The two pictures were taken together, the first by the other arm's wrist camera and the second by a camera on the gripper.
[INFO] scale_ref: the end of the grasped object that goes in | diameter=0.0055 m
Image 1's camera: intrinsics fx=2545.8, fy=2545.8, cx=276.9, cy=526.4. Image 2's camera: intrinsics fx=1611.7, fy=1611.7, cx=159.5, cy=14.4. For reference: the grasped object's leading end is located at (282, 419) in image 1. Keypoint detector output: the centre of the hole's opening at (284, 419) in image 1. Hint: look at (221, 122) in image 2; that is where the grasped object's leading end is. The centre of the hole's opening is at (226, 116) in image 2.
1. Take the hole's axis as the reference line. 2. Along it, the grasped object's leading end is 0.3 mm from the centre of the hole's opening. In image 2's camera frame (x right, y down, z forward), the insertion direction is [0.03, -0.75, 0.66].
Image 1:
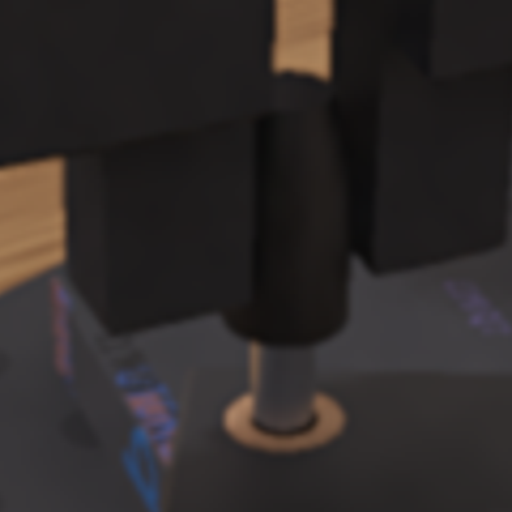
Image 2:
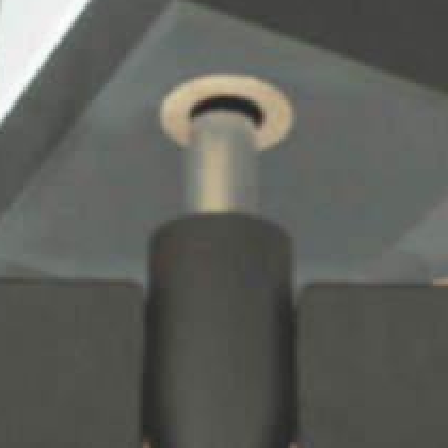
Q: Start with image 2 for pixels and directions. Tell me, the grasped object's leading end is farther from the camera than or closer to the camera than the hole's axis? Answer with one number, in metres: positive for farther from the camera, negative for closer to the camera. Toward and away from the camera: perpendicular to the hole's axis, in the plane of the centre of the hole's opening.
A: 0.0004

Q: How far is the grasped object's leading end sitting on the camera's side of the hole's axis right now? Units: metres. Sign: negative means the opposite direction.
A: -0.0004

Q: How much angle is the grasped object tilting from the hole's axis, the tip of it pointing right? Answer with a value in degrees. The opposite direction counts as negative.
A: 0

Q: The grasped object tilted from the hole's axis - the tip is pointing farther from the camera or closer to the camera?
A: Closer

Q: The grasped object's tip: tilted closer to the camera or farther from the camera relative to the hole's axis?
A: Closer

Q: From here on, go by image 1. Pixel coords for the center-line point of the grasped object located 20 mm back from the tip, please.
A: (287, 220)

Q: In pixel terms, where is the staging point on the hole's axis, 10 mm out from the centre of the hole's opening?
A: (283, 318)

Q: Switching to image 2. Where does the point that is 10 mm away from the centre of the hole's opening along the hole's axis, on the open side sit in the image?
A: (226, 223)

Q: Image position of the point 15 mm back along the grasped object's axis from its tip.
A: (220, 296)

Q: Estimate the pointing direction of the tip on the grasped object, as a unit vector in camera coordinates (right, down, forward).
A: [0.03, -0.80, 0.60]

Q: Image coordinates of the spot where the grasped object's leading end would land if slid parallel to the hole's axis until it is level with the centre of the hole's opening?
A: (221, 119)

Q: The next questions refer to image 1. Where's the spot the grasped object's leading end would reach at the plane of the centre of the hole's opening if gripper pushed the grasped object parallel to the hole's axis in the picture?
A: (282, 422)

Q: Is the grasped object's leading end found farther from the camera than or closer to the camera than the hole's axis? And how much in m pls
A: 0.0005 m closer
